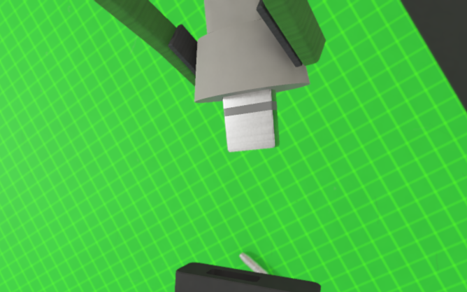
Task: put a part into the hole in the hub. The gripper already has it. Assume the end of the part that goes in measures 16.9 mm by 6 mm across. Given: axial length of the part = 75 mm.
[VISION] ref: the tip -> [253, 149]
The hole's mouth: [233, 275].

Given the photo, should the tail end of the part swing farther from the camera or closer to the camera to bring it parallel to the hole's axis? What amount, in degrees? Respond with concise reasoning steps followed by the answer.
If it were straight, the part would be seen about 92° from end-on
It's seen about 88° from end-on
Its tail end leans 92 - 88 = 4° closer to the camera, so its tip points farther from the camera
So: 4° farther
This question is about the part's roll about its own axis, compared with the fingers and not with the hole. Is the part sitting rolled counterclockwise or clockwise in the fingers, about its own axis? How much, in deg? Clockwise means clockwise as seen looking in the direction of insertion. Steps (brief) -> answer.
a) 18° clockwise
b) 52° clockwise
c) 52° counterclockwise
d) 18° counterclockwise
Across its tip, its midline runs from [231, 151] to [276, 147]
Square in the fingers, that would run from [235, 150] to [272, 147]
So it's rolled about 18° counterclockwise
So: d
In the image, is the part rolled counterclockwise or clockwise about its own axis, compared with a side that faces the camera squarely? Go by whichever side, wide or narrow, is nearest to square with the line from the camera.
clockwise
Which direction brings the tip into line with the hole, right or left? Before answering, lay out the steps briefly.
Tip at [253, 149], hole at [233, 275]
Gap along the axis ≈ 44.2 mm
Pushed straight in, it lands at [243, 275]
Its miss has a component of 10.4 px right
Scale that way ≈ 2.85 px/mm
Offset = 10.4 / 2.85 = 3.6 mm
So: left
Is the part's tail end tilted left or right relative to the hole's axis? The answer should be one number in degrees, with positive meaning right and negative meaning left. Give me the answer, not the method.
-9
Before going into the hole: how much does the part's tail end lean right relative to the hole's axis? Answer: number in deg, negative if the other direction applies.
-9
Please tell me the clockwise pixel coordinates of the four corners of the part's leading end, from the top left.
[228, 151], [235, 150], [278, 146], [273, 147]
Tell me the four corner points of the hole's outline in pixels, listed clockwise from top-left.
[205, 273], [212, 268], [262, 276], [256, 282]
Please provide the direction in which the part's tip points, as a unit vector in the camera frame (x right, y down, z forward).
[0.11, 0.98, 0.16]
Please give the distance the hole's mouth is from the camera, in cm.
14.0 cm
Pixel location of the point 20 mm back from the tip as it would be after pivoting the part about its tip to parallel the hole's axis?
[258, 88]
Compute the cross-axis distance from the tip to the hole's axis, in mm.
3.7
